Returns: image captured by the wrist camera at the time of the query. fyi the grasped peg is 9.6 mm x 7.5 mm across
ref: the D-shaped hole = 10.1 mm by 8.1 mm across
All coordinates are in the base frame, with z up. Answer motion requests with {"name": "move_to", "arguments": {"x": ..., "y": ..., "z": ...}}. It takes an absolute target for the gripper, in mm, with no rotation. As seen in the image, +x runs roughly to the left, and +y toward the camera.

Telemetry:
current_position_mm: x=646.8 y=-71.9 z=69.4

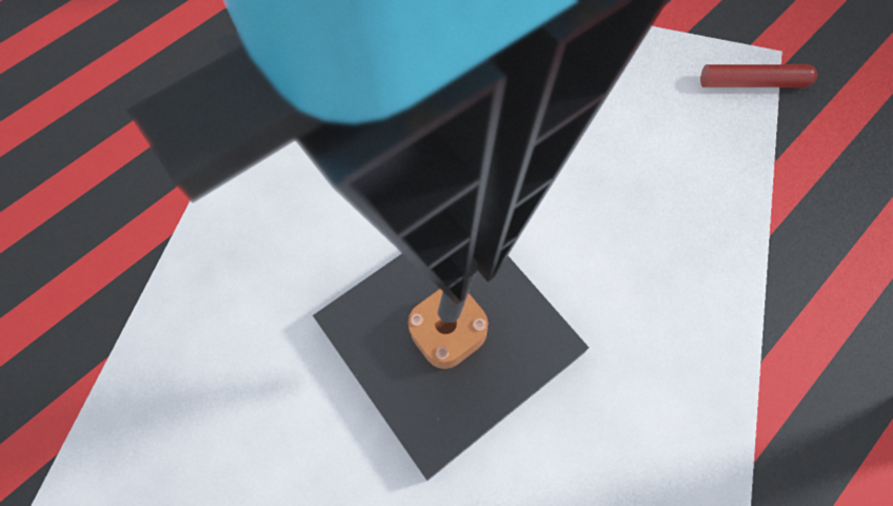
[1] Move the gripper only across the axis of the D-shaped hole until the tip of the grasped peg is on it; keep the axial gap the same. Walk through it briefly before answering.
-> Now at x=646.8 y=-71.9 z=69.4
Move by x=2.1 y=-2.6 z=0.0
x: 646.8 + 2.1 = 648.9
y: -71.9 - 2.6 = -74.5
z: 69.4 + 0.0 = 69.4
Answer: {"name": "move_to", "arguments": {"x": 648.9, "y": -74.5, "z": 69.4}}
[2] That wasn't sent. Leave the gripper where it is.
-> {"name": "move_to", "arguments": {"x": 646.8, "y": -71.9, "z": 69.4}}
